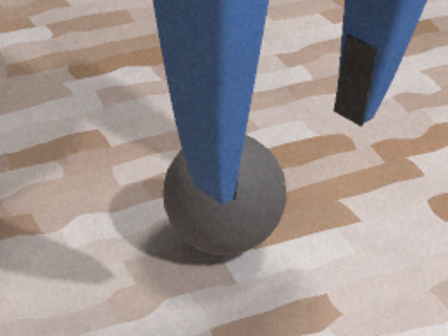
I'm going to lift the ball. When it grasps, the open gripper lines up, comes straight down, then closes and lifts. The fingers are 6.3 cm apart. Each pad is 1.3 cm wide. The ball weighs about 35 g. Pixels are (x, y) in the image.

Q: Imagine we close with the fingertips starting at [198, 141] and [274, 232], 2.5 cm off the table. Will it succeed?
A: Yes
